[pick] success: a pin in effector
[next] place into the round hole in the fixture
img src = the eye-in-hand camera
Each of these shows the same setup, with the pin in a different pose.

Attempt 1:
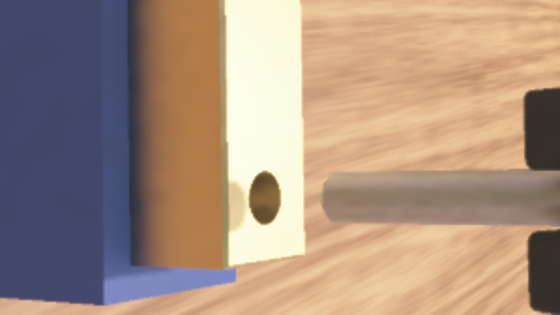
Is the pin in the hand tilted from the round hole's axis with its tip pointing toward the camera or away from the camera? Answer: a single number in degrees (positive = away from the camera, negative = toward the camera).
0
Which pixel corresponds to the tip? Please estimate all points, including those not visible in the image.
[330, 197]
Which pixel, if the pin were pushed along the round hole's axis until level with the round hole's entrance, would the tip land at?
[266, 197]
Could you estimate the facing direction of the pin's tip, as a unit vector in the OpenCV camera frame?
[-0.87, 0.03, 0.49]
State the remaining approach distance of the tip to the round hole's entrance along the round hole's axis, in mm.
11.7 mm

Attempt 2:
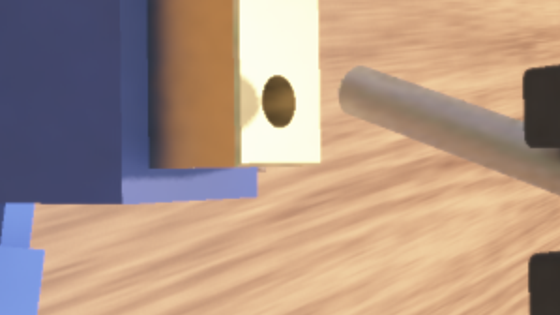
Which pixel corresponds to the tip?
[348, 87]
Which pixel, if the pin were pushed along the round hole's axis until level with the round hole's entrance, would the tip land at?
[282, 92]
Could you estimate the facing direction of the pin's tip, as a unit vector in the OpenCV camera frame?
[-0.80, -0.32, 0.51]
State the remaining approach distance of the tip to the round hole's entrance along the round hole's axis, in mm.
12.9 mm

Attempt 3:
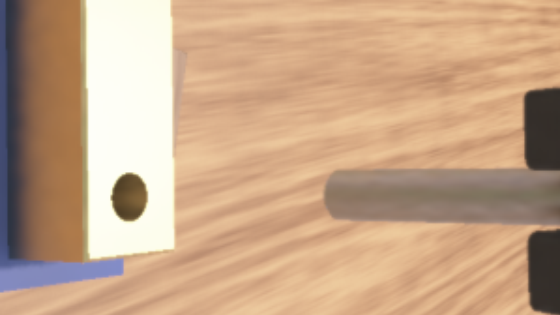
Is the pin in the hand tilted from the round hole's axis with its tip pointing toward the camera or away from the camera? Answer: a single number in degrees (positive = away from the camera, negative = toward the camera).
0
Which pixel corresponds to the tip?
[332, 194]
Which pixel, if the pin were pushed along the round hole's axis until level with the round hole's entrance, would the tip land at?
[140, 195]
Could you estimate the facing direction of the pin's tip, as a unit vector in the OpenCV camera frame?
[-0.86, 0.02, 0.50]
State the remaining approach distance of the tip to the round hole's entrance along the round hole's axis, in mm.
39.9 mm

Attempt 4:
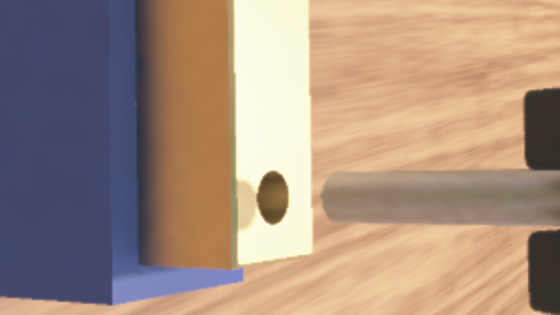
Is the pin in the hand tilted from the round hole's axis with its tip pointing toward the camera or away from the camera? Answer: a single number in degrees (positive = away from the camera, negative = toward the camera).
0
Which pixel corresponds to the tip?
[330, 197]
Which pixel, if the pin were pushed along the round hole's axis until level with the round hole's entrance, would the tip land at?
[273, 197]
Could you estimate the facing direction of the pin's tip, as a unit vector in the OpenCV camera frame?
[-0.87, 0.03, 0.49]
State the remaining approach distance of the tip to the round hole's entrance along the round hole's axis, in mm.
10.4 mm

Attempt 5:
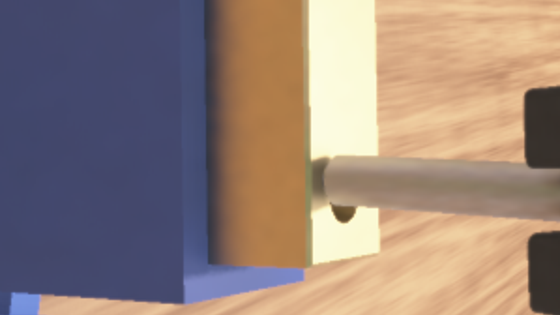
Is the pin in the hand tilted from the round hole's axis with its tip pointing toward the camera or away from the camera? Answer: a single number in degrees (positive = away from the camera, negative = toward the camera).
1
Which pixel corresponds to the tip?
[331, 179]
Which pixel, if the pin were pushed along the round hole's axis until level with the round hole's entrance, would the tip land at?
[330, 179]
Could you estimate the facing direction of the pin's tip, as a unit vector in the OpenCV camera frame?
[-0.87, -0.03, 0.50]
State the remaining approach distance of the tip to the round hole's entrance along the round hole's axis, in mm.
0.3 mm

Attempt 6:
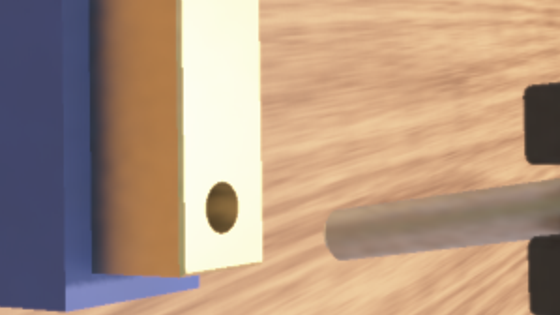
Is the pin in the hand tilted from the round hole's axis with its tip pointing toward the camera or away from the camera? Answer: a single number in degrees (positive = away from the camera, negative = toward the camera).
1
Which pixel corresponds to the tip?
[333, 236]
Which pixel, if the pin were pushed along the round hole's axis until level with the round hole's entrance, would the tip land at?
[222, 233]
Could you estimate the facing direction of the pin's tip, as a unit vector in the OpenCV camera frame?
[-0.86, 0.15, 0.49]
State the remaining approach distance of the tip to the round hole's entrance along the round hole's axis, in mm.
21.1 mm

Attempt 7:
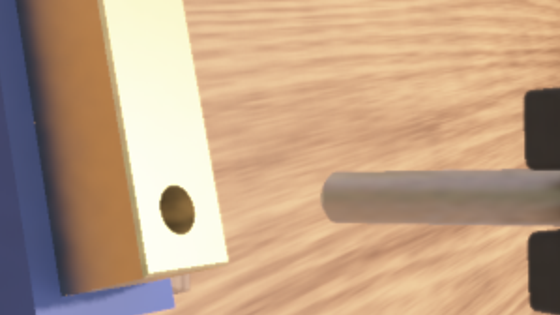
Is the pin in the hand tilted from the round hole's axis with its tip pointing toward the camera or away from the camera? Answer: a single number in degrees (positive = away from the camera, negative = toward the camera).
2
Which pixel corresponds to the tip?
[330, 197]
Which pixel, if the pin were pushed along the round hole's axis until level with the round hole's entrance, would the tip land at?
[182, 233]
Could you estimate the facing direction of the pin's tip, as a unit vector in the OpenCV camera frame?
[-0.87, 0.03, 0.49]
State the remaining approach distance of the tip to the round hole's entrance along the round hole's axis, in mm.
29.4 mm
